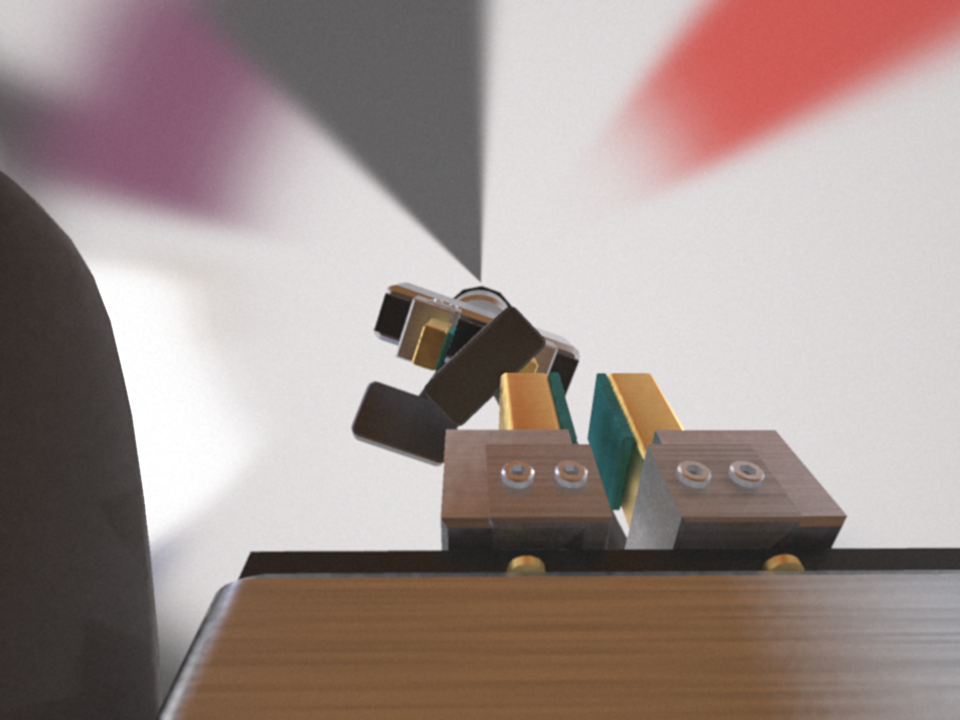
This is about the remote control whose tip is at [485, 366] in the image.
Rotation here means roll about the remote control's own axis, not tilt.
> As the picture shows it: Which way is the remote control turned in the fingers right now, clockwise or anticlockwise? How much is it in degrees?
27.3° clockwise

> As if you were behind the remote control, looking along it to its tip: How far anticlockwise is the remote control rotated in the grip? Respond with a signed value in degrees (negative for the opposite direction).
+27.3

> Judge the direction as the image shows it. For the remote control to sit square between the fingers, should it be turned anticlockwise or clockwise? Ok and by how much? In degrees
27.3° anticlockwise
